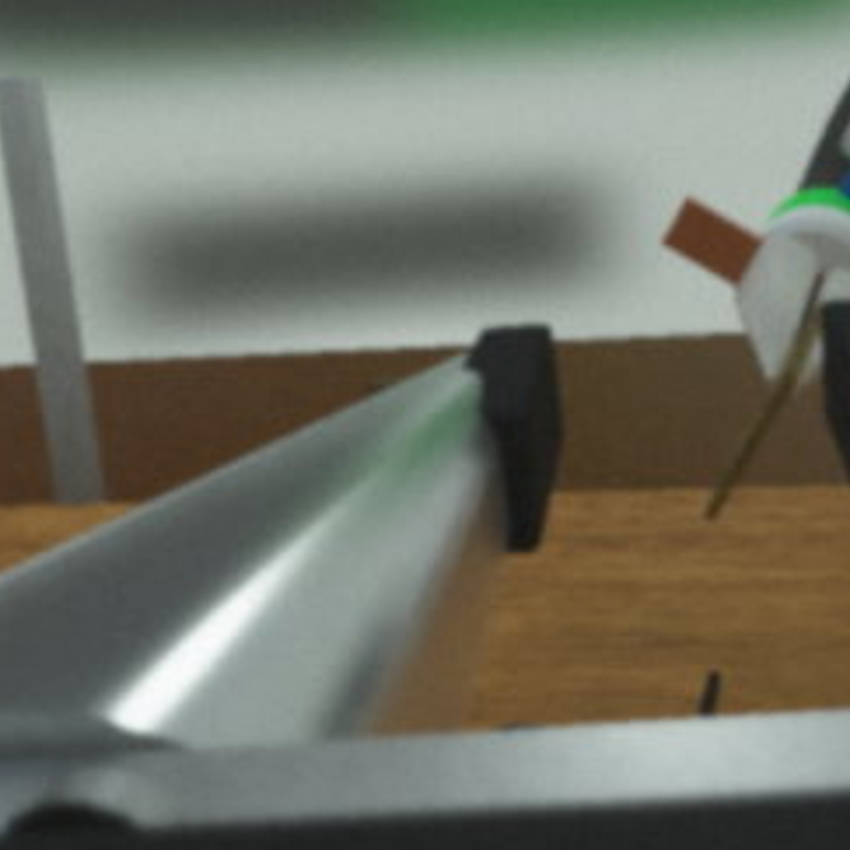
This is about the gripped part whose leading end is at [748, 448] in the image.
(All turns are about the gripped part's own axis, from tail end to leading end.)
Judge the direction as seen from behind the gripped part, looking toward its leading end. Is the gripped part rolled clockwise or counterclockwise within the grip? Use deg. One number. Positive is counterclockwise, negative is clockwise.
-1
